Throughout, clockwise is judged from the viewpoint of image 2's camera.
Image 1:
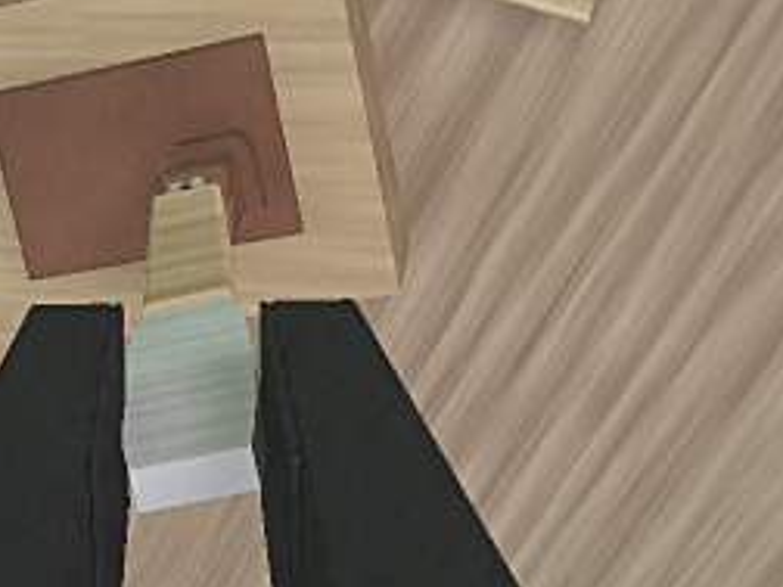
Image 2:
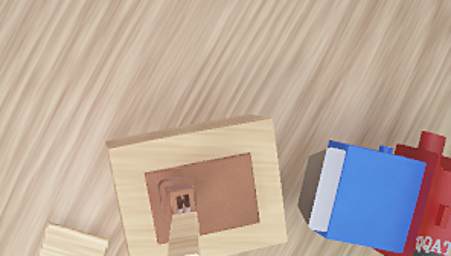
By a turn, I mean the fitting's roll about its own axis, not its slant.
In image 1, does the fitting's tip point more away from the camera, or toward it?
away

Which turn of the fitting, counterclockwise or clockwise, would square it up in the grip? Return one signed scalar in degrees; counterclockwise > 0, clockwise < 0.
-12
